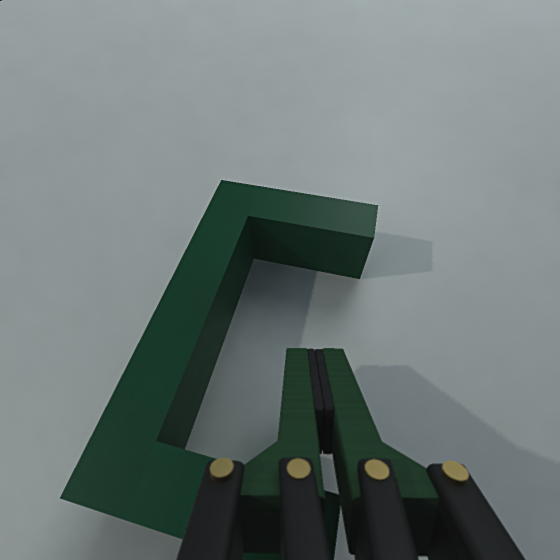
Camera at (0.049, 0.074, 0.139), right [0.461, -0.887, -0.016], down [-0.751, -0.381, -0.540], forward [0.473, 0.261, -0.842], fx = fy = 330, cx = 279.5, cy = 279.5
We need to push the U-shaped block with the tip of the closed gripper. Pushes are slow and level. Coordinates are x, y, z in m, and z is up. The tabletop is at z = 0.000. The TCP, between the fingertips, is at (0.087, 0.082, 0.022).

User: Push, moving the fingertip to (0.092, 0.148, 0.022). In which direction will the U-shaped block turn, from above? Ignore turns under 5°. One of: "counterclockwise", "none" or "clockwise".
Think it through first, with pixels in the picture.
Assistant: The push goes from (314, 367) to (175, 286).
In the picture, it goes mostly left.
The center of mass is at (235, 328). Projected to the push's height, it's at (233, 321).
The push's line passes through the center of mass.
Pushing left, through the center of mass, slides it with almost no turn.
Answer: none

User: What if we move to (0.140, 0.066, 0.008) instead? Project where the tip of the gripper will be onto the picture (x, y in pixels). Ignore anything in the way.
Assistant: (392, 293)

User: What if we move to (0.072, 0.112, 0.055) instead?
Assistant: (200, 329)

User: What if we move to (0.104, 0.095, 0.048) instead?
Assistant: (304, 281)
